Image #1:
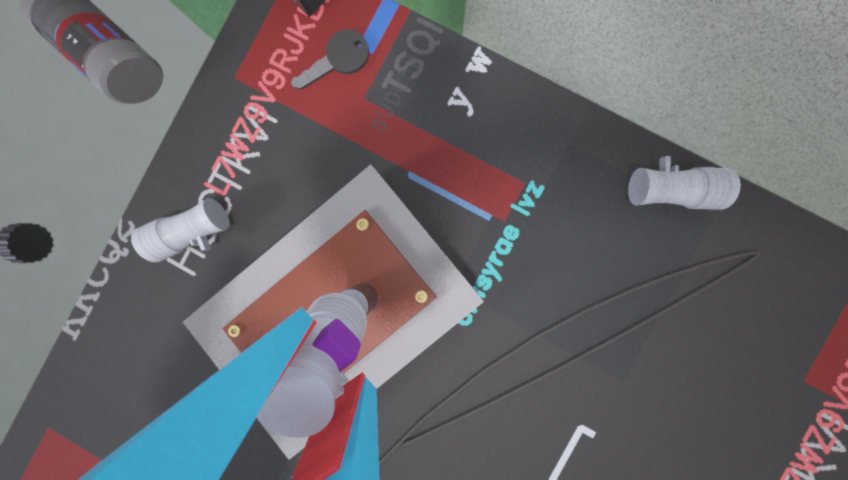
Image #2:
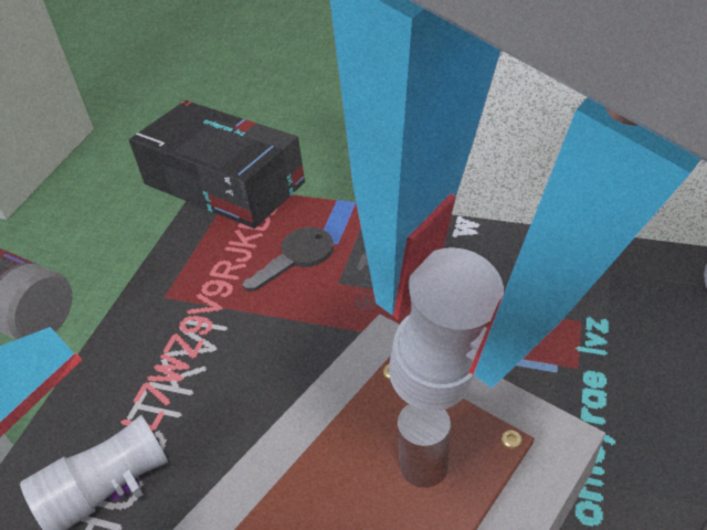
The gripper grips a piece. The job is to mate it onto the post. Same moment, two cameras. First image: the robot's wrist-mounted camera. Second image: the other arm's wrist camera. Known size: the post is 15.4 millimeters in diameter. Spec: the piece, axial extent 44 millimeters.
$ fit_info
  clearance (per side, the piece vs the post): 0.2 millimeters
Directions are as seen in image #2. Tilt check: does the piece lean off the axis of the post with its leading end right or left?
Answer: Left
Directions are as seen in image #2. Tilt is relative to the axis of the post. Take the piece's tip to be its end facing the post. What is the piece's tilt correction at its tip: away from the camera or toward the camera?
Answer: The tip needs 13° toward the camera.
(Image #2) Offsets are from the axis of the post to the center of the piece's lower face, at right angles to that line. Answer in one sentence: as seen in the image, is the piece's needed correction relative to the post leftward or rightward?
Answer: Its needed correction is leftward.
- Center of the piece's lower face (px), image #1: x=337, y=320
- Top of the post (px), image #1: x=350, y=306
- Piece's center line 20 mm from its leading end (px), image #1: x=321, y=349
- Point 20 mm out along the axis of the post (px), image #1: x=337, y=315
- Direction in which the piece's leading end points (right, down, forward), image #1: [0.00, -0.23, 0.97]
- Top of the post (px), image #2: x=423, y=422
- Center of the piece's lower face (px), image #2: x=430, y=371
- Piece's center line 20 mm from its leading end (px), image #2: x=440, y=338
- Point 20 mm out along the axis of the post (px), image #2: x=423, y=381
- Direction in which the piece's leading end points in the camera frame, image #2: [-0.03, 0.54, 0.84]
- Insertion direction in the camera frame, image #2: [0.07, 0.71, 0.70]
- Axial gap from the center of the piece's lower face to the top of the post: 25.1 mm
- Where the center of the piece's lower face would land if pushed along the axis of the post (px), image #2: x=429, y=423
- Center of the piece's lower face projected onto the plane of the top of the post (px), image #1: x=354, y=308
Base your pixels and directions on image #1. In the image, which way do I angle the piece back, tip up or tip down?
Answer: Tip down
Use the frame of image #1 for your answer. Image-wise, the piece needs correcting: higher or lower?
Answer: Higher
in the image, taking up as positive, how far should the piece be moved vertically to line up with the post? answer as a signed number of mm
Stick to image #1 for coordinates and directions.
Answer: +0.8 mm
